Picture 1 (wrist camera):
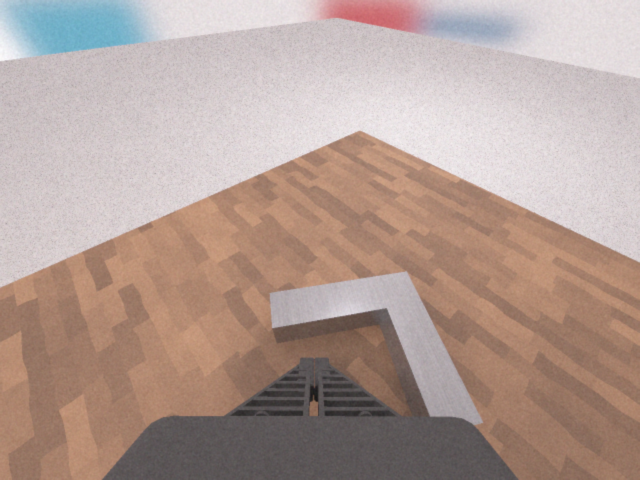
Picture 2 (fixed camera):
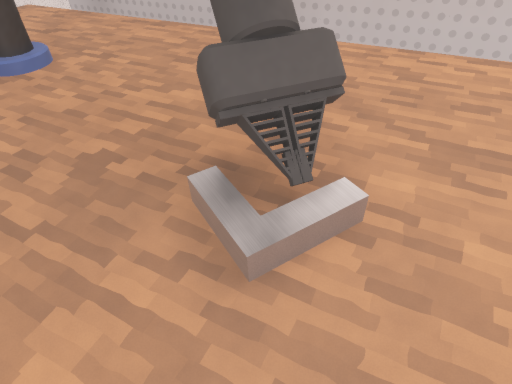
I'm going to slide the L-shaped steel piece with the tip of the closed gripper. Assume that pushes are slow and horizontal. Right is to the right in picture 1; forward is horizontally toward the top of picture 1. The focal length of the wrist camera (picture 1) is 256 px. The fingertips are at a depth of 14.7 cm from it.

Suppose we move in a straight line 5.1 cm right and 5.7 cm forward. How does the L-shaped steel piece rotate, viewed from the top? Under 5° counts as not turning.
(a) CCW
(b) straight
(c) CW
c

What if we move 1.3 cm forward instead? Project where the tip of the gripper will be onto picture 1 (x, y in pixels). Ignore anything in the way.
(314, 341)
